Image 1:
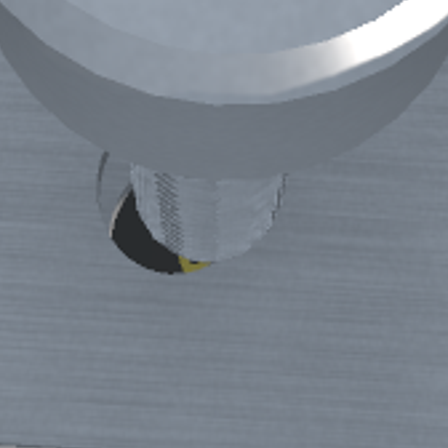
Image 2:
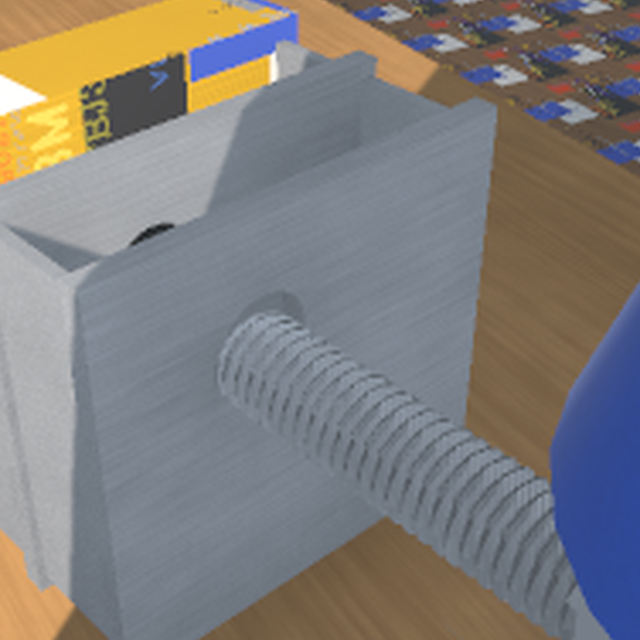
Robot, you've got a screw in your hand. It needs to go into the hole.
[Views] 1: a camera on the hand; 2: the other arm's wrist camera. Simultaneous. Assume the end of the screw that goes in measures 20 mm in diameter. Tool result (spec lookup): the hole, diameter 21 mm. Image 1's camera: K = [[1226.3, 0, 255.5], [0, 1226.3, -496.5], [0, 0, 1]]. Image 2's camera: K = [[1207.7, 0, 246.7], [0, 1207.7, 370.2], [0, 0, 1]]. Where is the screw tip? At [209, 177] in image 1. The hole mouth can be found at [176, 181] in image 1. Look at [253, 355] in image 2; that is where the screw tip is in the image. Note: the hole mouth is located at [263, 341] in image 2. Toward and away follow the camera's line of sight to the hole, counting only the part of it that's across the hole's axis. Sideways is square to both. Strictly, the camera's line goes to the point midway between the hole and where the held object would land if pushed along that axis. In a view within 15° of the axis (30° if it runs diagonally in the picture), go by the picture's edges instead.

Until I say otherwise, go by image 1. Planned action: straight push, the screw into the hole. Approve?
Not yet. Shift the screw 4 mm to the left. Then guide it straight in.
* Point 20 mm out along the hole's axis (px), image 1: [176, 142]
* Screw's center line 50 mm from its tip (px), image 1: [217, 60]
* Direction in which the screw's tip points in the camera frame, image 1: [-0.04, 0.65, 0.76]
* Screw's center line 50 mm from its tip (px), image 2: [451, 489]
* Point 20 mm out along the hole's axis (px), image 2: [335, 388]
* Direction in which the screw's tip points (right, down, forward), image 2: [-0.64, -0.45, 0.62]
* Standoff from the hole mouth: 2 mm
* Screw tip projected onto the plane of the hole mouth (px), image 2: [247, 350]
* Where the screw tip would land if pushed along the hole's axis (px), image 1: [209, 181]
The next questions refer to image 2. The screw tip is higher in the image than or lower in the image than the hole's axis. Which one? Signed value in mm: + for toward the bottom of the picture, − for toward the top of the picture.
3
